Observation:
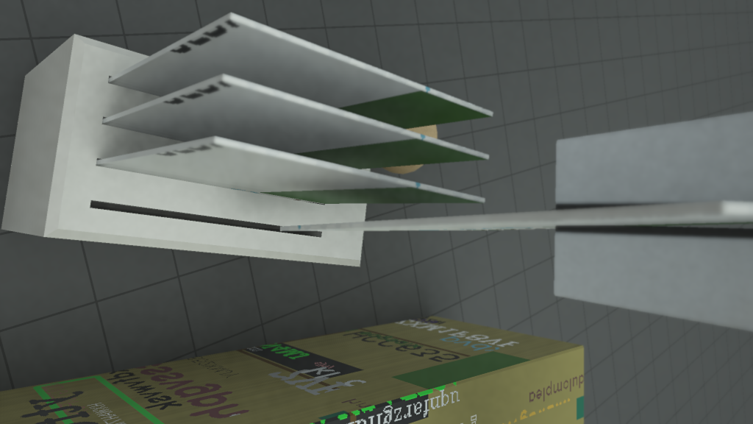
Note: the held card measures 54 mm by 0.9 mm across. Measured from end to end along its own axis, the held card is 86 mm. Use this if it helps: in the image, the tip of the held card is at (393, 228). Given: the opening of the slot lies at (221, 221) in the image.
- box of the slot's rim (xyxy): [94, 200, 319, 237]
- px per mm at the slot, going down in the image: 4.5
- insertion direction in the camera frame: [-0.65, -0.01, 0.76]
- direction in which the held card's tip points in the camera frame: [-0.52, 0.04, 0.85]
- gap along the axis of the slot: 2.50 cm
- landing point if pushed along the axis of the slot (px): (327, 225)
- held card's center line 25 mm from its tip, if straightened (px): (482, 232)
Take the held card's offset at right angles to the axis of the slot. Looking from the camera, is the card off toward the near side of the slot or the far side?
Far side
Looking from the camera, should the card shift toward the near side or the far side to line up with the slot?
Near side
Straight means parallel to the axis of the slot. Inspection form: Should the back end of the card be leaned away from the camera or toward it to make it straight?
The back end should be leaned 9° away from the camera.
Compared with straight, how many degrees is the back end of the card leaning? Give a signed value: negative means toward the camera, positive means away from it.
-9°
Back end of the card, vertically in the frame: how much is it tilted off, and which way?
2°, up
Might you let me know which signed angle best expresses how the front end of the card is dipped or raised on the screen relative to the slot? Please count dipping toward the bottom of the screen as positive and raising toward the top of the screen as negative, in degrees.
+2°
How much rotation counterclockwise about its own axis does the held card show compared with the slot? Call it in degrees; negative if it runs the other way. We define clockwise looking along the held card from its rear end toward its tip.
7
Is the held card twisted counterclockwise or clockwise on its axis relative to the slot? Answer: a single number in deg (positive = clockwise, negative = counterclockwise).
-7
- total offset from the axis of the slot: 2.90 cm
